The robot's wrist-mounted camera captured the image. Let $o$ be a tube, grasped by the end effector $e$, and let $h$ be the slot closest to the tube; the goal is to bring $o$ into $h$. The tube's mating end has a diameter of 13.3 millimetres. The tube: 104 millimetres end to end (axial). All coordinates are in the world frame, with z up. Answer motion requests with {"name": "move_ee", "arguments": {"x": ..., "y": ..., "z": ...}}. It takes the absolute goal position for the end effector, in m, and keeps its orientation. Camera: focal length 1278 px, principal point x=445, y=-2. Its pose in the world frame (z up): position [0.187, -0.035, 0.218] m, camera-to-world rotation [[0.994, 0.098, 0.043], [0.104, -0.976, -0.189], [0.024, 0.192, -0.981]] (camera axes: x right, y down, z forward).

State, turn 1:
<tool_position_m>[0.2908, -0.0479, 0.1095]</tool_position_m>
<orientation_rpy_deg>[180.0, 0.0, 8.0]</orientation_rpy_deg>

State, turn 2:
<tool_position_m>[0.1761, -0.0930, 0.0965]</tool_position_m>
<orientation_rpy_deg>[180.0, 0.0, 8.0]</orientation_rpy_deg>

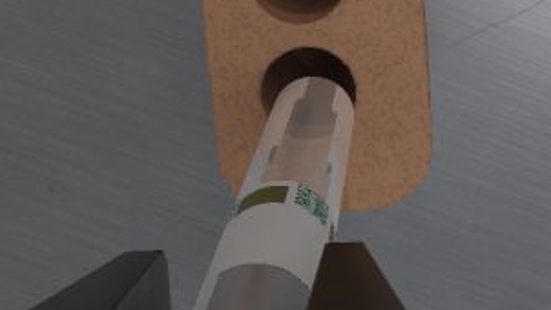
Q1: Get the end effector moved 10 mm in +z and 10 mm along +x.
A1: {"name": "move_ee", "arguments": {"x": 0.1861, "y": -0.0930, "z": 0.1065}}
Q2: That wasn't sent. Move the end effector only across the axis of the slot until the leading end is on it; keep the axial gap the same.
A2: {"name": "move_ee", "arguments": {"x": 0.1744, "y": -0.0921, "z": 0.0965}}
